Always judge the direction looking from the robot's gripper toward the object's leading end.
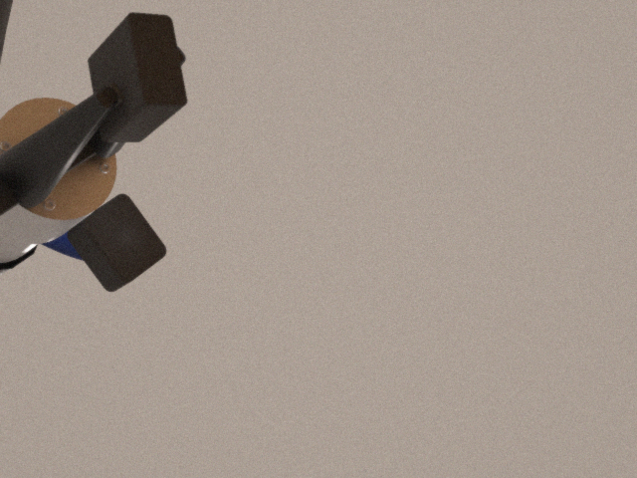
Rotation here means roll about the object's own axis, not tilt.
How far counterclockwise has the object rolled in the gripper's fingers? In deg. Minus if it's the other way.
30
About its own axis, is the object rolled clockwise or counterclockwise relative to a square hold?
counterclockwise
